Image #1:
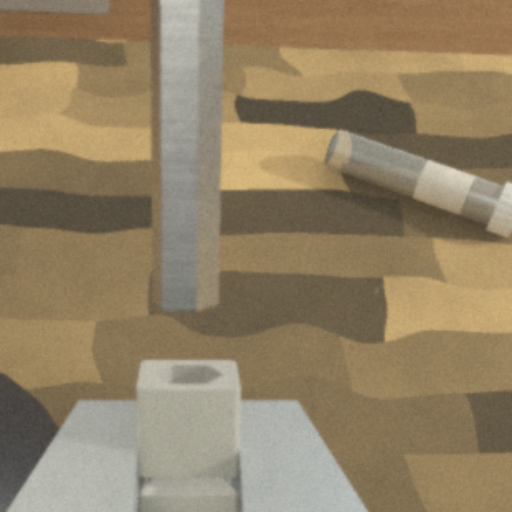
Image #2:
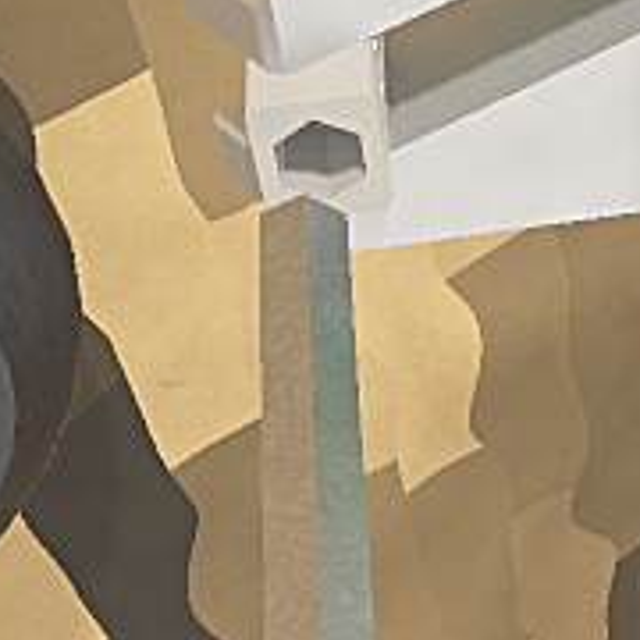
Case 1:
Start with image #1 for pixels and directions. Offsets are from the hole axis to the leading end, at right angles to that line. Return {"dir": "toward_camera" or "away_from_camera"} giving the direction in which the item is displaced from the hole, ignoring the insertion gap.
{"dir": "away_from_camera"}
